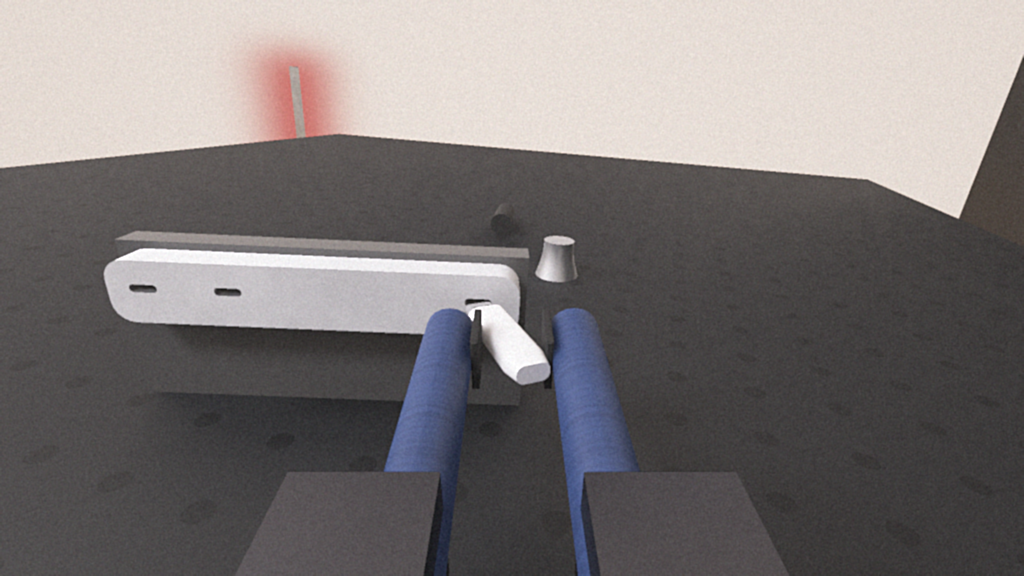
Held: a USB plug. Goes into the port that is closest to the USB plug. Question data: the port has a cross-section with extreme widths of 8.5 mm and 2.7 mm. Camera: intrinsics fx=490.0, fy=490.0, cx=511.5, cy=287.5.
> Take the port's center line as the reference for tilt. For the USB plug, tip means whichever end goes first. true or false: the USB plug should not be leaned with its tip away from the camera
true
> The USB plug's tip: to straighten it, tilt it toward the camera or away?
Toward, by 5°.
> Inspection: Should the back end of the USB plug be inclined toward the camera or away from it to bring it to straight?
The back end should be inclined 5° away from the camera.
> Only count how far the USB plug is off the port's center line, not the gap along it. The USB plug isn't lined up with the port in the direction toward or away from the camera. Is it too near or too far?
Too near
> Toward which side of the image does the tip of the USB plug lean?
Left
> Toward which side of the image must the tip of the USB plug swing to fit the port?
Right
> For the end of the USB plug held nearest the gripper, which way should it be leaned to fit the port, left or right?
left
